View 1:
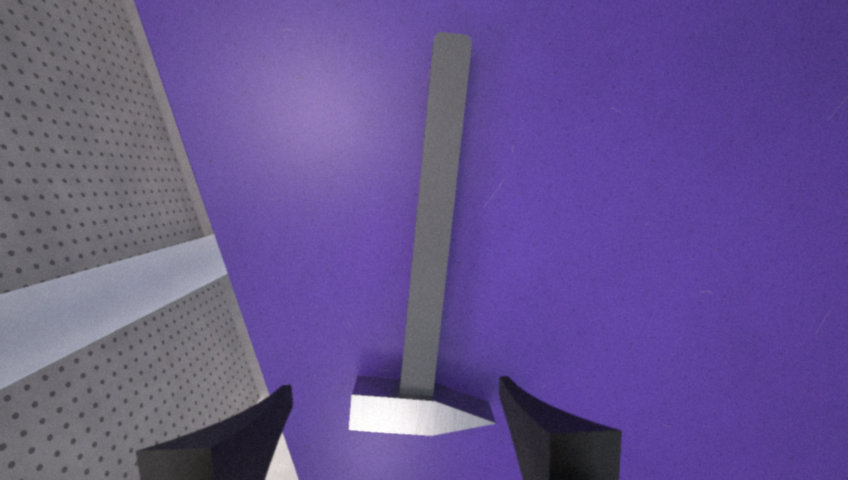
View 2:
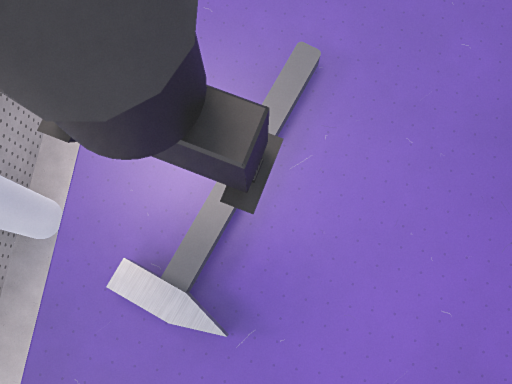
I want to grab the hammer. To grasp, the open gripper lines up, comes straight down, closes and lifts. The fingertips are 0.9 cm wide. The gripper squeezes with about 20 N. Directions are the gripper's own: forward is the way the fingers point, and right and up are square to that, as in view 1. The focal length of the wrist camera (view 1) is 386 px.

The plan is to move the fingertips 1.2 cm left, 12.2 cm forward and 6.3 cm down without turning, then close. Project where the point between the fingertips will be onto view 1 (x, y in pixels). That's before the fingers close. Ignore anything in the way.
(391, 380)

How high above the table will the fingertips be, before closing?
1.4 cm

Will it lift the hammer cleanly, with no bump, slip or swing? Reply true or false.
true

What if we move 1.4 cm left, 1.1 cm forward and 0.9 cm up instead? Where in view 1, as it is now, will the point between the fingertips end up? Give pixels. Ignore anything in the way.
(364, 357)

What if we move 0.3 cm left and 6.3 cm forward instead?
(396, 329)
